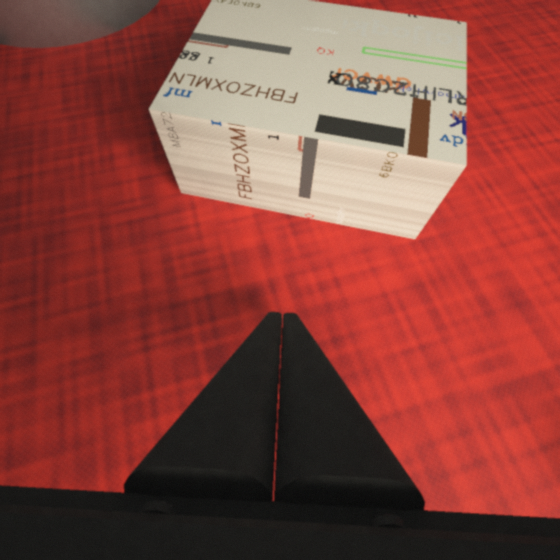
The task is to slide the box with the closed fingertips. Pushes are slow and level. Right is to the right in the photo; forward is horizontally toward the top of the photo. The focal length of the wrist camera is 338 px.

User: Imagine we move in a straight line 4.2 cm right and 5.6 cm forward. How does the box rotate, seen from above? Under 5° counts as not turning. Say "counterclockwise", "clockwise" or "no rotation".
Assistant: counterclockwise

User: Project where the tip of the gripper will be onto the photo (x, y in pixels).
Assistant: (384, 189)

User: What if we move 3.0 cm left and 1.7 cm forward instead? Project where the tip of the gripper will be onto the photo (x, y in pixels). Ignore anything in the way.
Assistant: (197, 275)

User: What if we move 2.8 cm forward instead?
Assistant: (282, 249)

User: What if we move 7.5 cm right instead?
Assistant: (505, 321)
